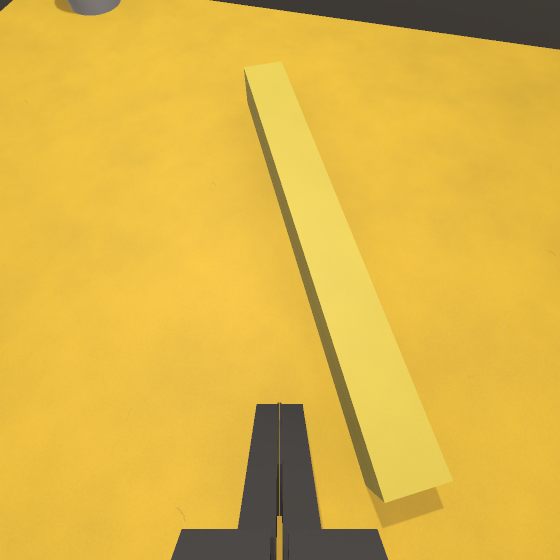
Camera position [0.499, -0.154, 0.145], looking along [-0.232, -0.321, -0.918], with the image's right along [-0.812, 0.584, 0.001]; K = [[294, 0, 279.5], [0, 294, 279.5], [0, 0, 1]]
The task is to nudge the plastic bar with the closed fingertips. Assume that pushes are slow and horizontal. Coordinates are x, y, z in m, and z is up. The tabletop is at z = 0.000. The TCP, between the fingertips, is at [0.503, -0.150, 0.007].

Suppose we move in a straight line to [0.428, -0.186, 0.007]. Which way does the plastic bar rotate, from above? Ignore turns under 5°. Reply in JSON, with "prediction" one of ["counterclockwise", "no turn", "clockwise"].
{"prediction": "counterclockwise"}

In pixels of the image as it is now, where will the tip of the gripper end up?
[355, 265]

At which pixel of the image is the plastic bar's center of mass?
[313, 224]

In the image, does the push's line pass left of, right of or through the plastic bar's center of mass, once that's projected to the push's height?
Right of it
